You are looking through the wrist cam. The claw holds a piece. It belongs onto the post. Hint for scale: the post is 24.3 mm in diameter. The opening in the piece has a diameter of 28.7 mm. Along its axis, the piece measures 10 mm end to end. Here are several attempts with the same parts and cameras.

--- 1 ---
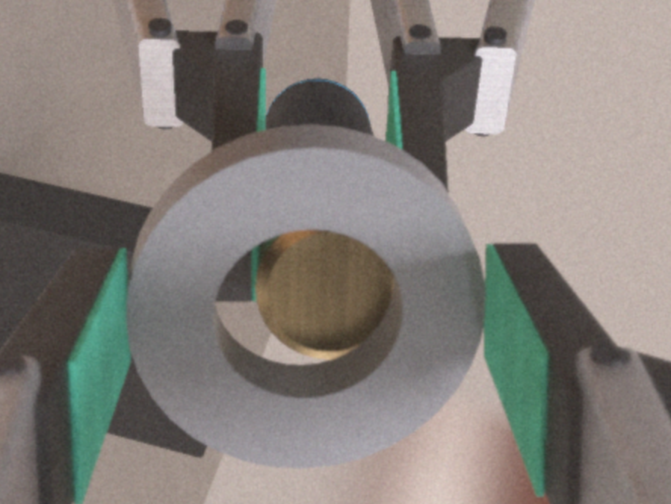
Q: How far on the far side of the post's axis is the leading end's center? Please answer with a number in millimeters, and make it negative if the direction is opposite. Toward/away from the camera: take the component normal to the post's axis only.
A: -3.4
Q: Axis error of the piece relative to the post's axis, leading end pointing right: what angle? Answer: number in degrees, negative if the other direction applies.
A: -3
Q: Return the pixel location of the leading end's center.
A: (304, 285)
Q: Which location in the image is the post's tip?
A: (329, 292)
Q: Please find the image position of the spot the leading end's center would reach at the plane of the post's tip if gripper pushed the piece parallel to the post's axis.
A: (303, 273)
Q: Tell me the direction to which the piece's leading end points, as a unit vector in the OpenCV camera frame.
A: [-0.10, -0.34, 0.94]

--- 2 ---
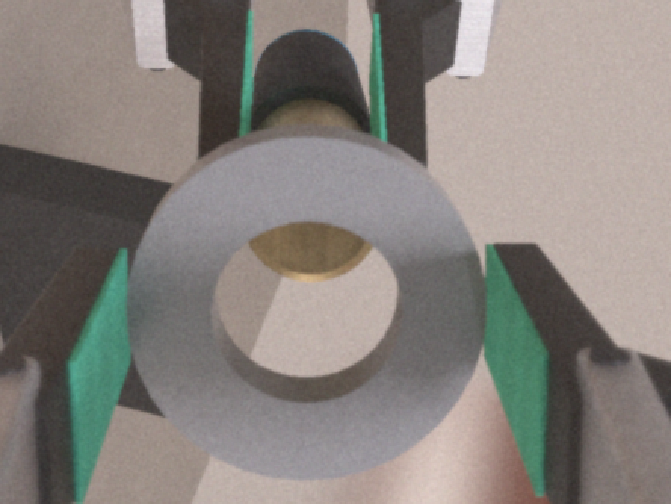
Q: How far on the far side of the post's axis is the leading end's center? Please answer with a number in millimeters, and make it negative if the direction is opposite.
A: 6.6
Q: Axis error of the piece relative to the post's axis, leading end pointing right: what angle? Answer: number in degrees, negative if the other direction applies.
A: 0
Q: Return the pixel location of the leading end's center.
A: (307, 291)
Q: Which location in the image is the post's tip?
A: (312, 218)
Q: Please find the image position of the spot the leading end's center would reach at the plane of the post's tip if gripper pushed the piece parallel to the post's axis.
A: (306, 255)
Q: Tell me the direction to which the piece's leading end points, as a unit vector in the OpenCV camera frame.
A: [-0.03, -0.19, 0.98]

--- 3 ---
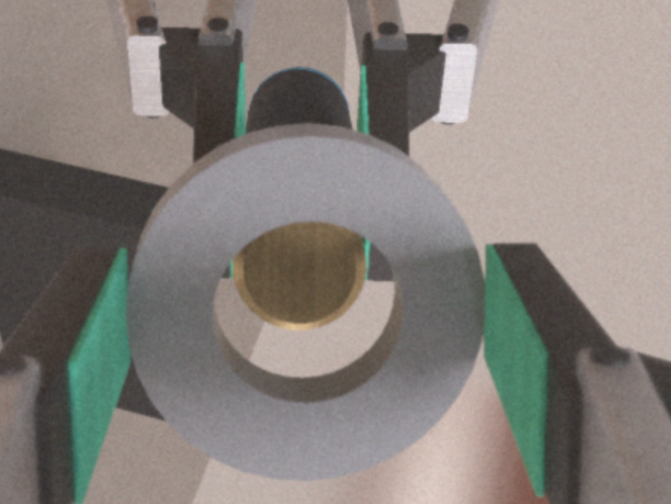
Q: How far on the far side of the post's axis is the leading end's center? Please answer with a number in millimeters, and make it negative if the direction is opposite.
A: -5.2
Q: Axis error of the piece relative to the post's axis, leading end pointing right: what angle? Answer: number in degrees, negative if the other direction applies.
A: -4
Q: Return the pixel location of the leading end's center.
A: (304, 291)
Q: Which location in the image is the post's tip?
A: (299, 270)
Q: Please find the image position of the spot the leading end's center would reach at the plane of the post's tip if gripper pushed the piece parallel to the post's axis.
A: (303, 242)
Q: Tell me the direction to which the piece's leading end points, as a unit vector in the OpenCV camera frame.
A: [-0.09, -0.19, 0.98]

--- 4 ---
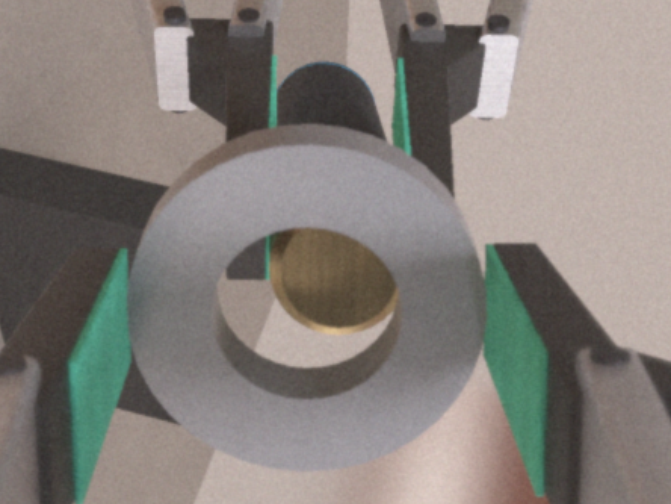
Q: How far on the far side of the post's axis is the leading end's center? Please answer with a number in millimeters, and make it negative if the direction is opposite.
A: -3.1
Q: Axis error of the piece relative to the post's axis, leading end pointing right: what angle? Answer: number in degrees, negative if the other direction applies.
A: 2
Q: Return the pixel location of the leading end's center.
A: (307, 286)
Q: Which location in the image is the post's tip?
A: (340, 271)
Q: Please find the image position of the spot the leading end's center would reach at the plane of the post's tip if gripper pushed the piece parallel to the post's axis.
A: (307, 256)
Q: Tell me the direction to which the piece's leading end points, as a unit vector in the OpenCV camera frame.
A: [-0.01, -0.30, 0.95]

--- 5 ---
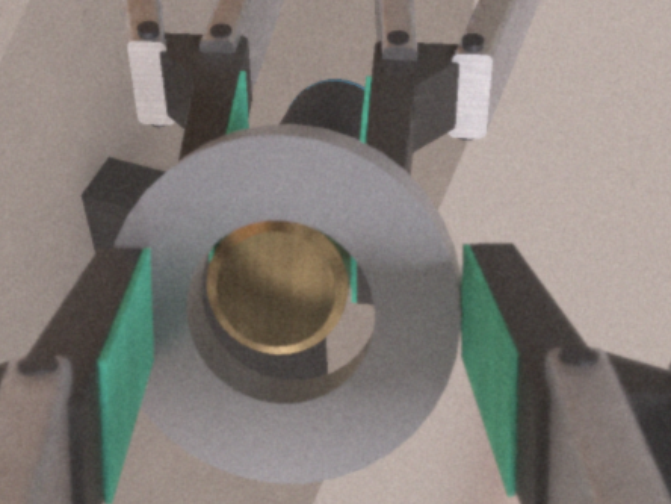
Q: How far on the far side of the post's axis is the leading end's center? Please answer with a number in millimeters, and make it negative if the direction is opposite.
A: -5.1
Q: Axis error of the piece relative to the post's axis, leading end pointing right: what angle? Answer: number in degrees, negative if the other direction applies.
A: 3
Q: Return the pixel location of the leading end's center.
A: (290, 293)
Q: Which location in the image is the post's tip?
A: (275, 290)
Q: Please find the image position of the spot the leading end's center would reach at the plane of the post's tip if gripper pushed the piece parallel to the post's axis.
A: (299, 267)
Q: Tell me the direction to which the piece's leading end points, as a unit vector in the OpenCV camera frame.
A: [0.12, -0.15, 0.98]
